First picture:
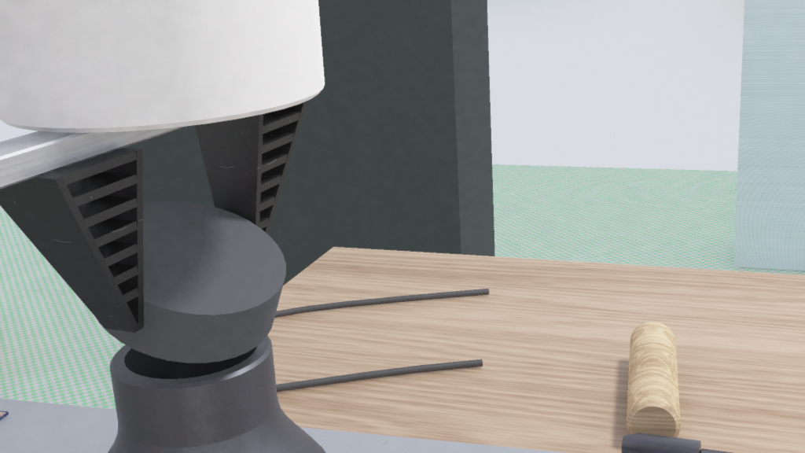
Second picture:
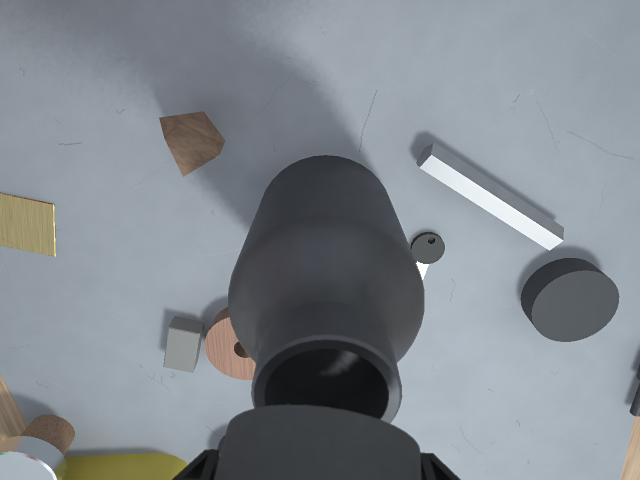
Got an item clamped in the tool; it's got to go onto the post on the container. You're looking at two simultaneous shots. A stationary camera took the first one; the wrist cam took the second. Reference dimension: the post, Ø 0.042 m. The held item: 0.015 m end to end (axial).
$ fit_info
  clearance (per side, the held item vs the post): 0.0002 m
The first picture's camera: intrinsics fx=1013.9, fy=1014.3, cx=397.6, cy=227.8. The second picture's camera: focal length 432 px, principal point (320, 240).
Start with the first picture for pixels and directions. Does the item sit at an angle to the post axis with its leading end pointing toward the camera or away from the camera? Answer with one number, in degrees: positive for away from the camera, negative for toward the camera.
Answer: 20

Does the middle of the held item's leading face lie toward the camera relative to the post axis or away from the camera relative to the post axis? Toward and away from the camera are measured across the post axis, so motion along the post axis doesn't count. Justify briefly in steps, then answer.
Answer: The first picture: leading end at (183, 301), post at (191, 350)
The second picture: leading end at (322, 442), post at (326, 398)
Let g be the gap along the axis, d the offset away from the first picture's camera, and s the offset to the right in the first picture
s ≈ -0.4 mm
In the first picture it looks 12.6 mm out along the axis: 0.92 g + 0.38 d = 12.6
In the second picture it looks -1.1 mm across the axis (right is positive): 0.8 d + 0.6 s = -1.1
Solving: g = 14.1 mm, d = -1.1 mm
Final answer: toward

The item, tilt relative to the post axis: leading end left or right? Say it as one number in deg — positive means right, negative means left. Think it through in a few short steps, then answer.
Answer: Leading end at (183, 301)
10 mm back along its center line: (190, 270)
If it were straight, that would be at (179, 265)
The difference has a component of 9.9 px right
At about 4.04 px/mm, that's 9.9 / 4.04 = 2.5 mm
Its back end leans asin(2.5 / 10) = 14° that way, so its leading end points left
Final answer: -14
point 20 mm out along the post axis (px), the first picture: (182, 278)
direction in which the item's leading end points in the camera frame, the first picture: [-0.26, 0.82, 0.52]
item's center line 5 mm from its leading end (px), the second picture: (320, 464)
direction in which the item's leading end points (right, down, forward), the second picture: [0.12, -0.74, 0.67]
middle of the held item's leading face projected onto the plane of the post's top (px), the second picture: (322, 399)
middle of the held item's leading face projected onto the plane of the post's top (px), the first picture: (190, 352)

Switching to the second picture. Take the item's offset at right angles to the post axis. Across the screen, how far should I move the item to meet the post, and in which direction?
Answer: 1.1 mm to the right

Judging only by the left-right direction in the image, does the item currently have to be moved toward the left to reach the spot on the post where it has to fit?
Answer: No
